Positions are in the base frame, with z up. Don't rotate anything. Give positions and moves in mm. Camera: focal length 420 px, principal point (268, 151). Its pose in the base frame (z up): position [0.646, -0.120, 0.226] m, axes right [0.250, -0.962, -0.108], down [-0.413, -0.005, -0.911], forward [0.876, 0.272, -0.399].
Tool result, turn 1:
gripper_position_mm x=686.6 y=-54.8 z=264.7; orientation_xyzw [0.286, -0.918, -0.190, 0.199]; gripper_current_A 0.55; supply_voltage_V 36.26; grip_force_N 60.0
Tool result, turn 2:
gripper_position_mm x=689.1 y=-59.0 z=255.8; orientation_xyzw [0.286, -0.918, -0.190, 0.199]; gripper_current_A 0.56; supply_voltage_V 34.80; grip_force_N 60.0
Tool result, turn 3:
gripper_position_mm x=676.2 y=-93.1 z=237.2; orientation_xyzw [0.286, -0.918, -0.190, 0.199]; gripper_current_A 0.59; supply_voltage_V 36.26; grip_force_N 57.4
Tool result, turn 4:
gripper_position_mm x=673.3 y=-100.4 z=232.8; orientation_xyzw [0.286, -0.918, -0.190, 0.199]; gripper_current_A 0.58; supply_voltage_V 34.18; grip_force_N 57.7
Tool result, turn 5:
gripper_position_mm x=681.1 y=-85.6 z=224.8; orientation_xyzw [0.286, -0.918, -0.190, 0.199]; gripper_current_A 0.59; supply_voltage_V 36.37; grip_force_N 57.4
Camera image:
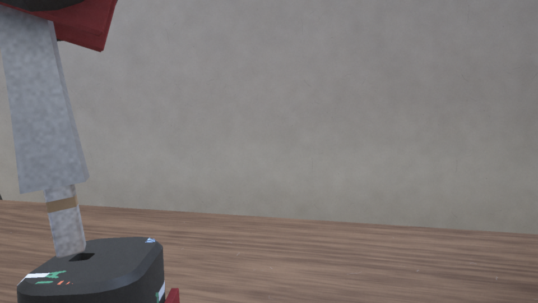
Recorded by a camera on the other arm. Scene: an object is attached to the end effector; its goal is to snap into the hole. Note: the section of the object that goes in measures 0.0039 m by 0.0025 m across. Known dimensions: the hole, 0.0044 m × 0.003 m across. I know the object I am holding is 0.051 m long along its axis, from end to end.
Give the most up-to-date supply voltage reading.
36.37 V
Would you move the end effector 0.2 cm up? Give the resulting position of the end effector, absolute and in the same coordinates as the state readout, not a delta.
x=681.1 y=-85.6 z=226.8
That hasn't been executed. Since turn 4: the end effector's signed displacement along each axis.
x=7.8 y=14.8 z=-8.0
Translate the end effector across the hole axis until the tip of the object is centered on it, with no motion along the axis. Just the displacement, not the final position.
x=19.7 y=16.9 z=-7.6
